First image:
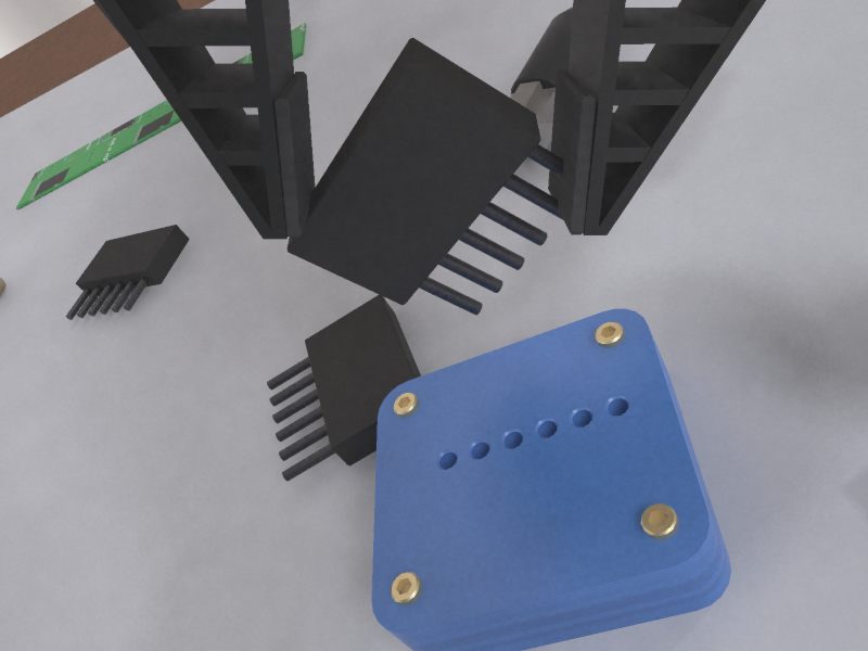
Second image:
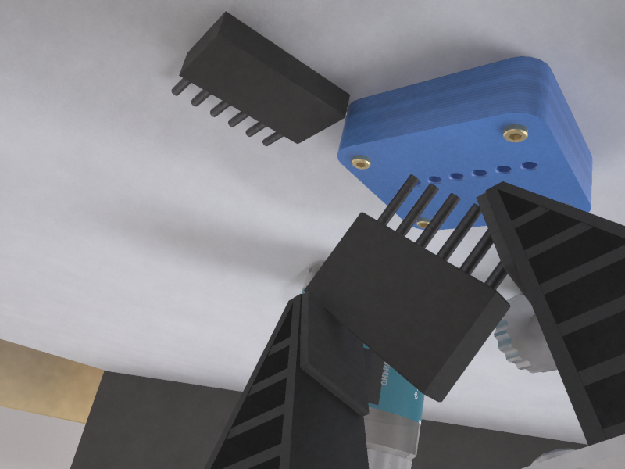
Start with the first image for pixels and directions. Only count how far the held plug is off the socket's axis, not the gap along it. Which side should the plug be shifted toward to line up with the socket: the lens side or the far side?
the lens side

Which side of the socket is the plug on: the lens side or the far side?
the far side

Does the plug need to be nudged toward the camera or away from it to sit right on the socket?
Toward it

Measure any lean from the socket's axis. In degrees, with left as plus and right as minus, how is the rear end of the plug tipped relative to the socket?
+29°

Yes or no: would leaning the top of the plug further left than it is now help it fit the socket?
no

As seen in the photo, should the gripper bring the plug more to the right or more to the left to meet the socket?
It should bring it more to the left.

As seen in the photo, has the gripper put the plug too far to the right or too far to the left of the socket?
It has put it too far to the right.

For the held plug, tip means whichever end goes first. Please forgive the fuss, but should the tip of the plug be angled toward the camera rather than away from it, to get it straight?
No

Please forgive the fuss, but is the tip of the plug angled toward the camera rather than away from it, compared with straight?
Yes
